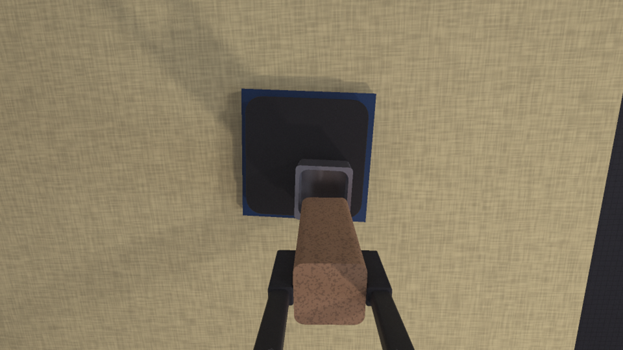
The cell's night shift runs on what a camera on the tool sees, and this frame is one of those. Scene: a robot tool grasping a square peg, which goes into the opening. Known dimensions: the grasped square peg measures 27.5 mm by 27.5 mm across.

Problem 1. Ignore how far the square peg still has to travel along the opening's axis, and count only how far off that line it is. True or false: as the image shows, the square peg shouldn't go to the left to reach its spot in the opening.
False

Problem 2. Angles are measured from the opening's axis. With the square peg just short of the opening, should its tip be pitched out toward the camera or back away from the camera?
Back away from the camera

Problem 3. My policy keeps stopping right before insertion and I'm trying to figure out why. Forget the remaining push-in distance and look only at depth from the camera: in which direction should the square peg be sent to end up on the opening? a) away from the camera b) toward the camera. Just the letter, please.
b

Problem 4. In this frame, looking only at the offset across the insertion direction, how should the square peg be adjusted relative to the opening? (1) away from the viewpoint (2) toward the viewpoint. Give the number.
2

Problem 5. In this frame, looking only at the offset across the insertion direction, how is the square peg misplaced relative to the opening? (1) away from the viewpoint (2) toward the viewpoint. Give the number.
1

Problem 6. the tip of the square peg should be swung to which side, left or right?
right

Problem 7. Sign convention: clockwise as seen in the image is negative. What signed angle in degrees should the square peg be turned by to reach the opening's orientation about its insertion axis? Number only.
-2
